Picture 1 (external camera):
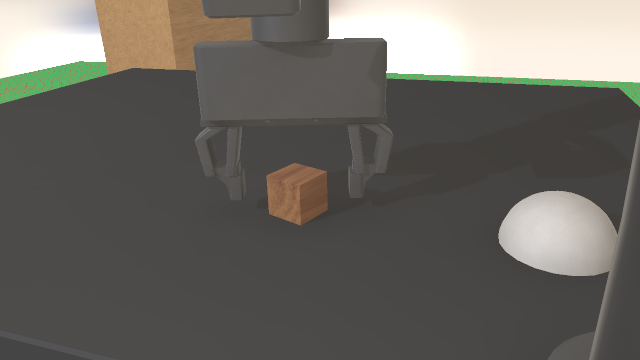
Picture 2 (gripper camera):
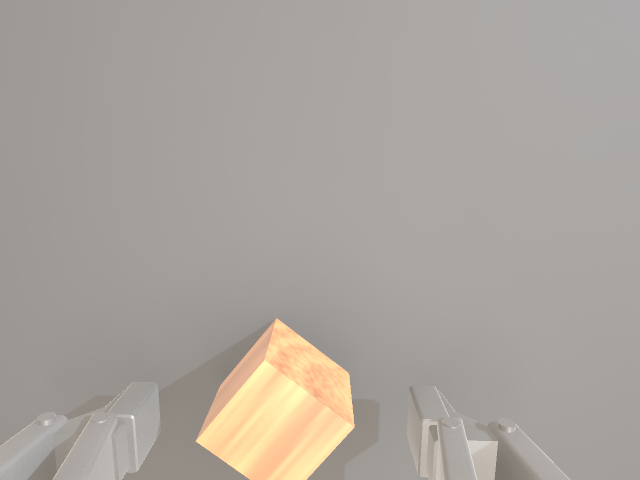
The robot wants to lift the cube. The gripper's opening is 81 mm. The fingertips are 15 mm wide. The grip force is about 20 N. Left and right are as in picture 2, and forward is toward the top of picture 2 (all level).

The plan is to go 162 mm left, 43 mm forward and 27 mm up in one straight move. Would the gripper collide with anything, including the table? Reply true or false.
true
